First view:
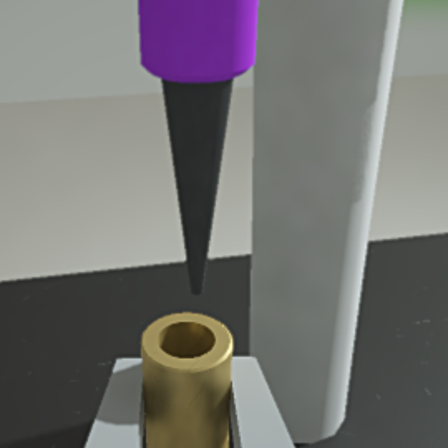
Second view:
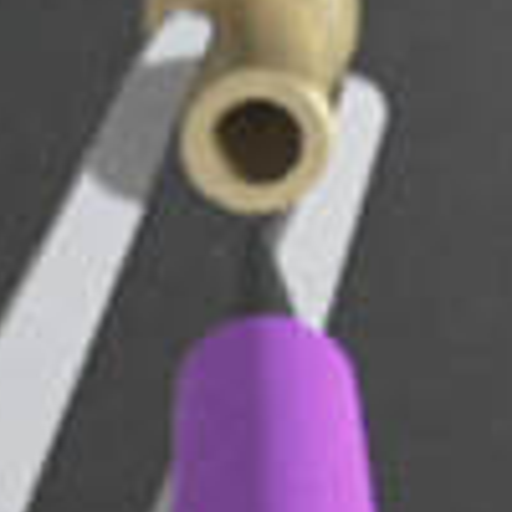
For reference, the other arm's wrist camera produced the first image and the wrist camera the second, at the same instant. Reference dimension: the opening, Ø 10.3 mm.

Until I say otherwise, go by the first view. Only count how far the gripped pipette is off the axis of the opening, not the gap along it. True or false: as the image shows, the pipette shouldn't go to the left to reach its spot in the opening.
False

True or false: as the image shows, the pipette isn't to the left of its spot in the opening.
True

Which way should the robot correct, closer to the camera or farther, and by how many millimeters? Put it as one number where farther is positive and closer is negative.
+4.4 mm
